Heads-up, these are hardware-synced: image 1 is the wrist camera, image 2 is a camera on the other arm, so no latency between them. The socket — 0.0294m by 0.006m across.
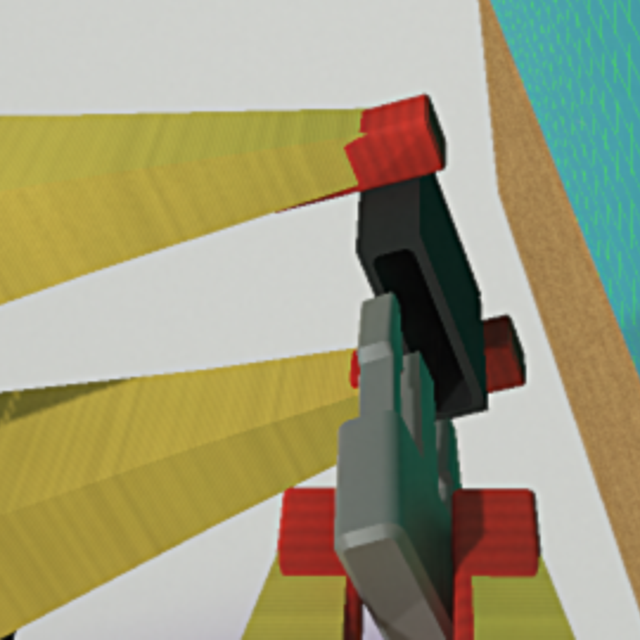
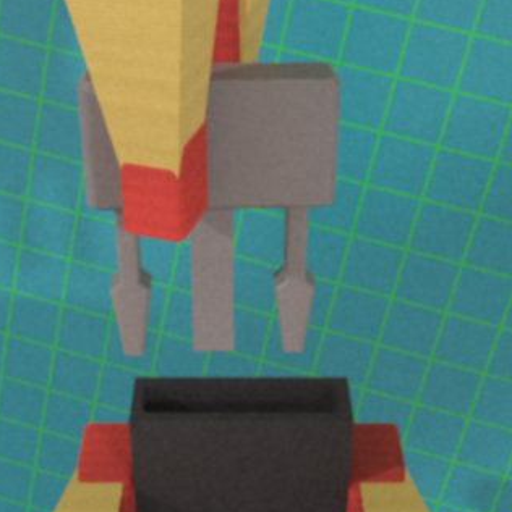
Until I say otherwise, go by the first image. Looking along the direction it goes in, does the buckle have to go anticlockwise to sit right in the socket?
No

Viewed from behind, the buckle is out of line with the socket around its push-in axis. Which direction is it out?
Counterclockwise

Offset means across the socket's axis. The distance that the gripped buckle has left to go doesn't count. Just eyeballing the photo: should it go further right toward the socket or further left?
It should go further right.

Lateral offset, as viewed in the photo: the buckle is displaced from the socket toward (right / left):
Left

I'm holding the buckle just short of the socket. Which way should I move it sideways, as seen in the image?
Right.

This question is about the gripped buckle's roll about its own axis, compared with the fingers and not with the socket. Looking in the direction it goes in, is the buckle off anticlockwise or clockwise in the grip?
anticlockwise

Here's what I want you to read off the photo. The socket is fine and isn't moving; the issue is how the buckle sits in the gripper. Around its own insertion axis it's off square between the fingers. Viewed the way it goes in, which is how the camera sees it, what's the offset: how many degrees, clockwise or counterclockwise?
20 degrees counterclockwise

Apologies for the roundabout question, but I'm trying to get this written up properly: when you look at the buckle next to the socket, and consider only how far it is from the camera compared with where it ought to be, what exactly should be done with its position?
Move it farther from the camera

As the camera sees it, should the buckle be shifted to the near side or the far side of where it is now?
the far side
